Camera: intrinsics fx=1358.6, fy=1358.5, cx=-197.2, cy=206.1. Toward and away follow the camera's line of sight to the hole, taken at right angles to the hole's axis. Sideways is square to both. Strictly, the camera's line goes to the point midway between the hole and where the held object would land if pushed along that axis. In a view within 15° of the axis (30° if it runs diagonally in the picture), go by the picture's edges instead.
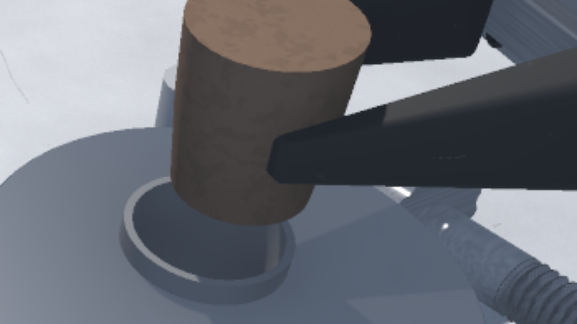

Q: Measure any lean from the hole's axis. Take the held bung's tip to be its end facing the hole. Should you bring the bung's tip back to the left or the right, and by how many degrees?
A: The left, 3°
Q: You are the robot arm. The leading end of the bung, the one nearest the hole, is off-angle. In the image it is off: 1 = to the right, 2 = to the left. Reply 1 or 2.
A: 1
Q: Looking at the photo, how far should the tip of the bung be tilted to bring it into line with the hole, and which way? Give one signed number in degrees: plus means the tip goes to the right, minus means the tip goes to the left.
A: -3°
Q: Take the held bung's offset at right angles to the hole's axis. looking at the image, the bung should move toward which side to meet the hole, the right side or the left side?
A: the left side
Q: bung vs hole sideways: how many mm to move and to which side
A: 3.2 mm, left
